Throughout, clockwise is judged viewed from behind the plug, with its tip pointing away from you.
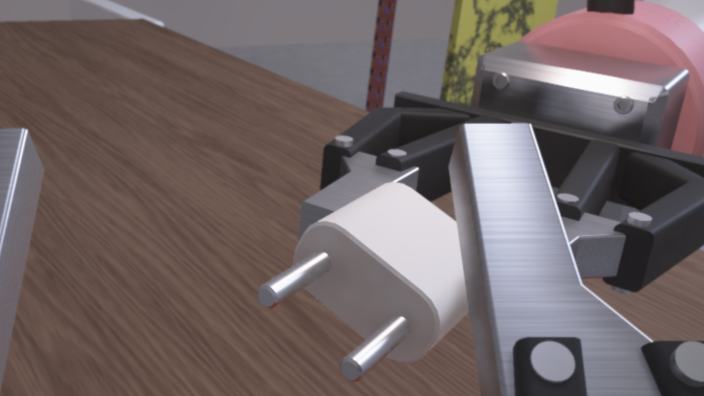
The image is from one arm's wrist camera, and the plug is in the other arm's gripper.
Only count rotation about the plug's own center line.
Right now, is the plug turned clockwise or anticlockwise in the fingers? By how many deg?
Anticlockwise, 22°
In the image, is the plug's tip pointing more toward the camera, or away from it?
Toward
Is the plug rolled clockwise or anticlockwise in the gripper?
Anticlockwise
